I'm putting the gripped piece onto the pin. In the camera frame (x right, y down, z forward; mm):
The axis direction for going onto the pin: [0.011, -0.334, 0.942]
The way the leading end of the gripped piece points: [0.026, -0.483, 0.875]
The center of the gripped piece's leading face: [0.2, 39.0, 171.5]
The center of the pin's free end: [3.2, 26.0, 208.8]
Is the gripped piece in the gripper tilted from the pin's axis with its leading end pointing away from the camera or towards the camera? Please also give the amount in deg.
9° towards
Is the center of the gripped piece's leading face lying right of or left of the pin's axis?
left
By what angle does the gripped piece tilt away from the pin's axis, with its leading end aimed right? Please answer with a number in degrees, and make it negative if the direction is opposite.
+1
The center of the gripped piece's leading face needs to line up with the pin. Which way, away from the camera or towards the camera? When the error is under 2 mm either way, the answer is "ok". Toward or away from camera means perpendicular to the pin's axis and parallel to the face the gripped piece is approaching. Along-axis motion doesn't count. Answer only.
ok
